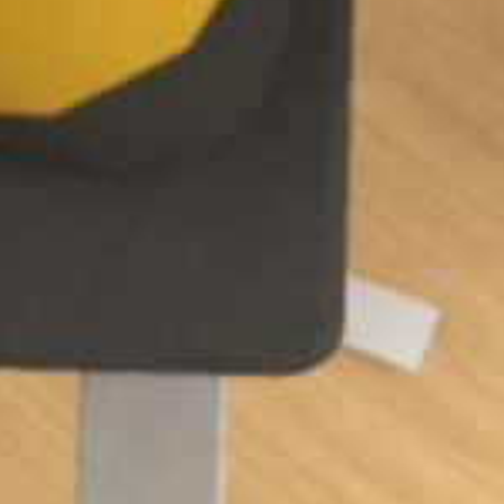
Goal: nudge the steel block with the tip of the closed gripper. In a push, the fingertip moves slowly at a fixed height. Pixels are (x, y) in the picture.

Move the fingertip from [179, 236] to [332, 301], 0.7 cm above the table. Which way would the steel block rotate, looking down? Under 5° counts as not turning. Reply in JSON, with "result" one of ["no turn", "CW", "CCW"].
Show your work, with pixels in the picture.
In the picture, it goes mostly right.
The center of mass is at [373, 319].
The push's line passes through the center of mass.
Pushing right, through the center of mass, slides it with almost no turn.
Answer: {"result": "no turn"}
